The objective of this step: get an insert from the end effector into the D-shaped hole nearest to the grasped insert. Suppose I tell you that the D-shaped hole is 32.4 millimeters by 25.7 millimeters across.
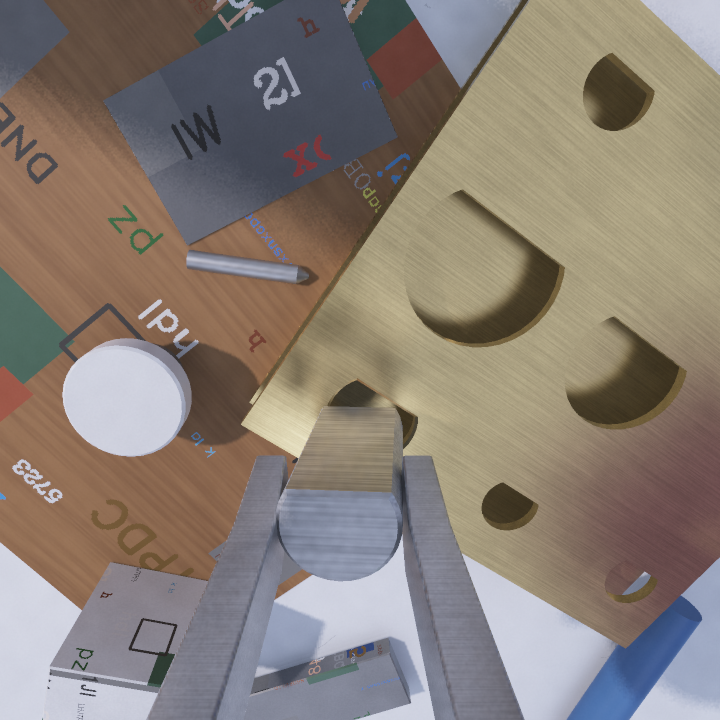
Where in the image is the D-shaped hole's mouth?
(371, 419)
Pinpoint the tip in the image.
(359, 429)
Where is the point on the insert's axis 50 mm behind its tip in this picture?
(345, 492)
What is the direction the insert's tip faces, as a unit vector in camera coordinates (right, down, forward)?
[0.08, -0.22, 0.97]
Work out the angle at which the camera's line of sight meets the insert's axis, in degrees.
20°
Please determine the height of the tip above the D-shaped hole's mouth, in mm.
2.3 mm
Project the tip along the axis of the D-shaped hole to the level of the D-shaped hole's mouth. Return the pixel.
(359, 426)
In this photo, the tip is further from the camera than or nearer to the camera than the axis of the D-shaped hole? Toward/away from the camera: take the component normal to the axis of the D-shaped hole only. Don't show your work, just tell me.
Further
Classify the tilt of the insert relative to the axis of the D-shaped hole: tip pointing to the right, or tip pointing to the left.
Right
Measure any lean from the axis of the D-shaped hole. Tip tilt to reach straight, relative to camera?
6° toward the camera.
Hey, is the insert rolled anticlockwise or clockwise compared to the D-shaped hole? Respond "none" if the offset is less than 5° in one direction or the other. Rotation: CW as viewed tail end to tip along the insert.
Anticlockwise
